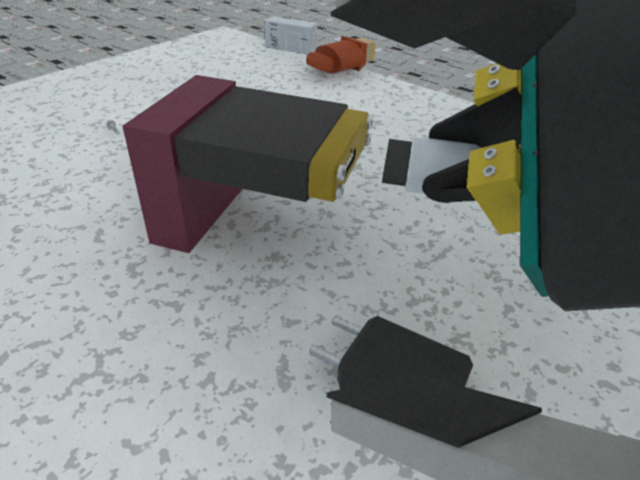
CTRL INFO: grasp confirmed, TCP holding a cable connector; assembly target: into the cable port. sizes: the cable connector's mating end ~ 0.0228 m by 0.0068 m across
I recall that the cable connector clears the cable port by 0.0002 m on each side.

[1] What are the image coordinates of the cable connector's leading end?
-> [385, 160]
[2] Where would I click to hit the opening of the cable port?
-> [349, 162]
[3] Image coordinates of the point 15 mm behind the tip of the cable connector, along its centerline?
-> [419, 165]
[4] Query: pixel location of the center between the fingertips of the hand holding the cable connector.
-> [428, 166]
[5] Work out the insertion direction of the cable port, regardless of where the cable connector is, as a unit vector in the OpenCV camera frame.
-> [-0.95, -0.22, 0.22]
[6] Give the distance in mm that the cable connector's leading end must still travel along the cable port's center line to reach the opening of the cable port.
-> 16.8 mm
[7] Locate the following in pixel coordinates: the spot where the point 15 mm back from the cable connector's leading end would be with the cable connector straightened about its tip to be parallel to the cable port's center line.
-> [418, 166]
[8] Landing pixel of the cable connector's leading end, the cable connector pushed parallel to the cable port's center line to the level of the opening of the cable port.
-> [349, 153]
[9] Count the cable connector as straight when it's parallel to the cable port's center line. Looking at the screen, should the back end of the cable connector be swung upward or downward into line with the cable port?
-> downward
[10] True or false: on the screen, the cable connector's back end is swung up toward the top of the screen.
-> True
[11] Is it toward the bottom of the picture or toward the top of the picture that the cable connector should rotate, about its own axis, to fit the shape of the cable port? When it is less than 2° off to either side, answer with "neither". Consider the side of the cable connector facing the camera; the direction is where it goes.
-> up
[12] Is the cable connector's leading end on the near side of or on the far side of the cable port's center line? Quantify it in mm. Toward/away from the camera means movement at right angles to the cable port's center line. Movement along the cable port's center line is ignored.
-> Unclear from this view: somewhere between 15.0 mm to the near side and 4.0 mm to the near side. I'd look again from closer, or from another side.
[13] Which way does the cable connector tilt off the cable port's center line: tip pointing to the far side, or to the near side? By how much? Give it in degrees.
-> 6° to the near side
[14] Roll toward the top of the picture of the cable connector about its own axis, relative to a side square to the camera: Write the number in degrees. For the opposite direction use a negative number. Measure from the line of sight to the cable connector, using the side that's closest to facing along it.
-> +35
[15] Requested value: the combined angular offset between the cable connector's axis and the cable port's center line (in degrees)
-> 7
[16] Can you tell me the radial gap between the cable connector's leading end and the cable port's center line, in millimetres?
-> 7.0
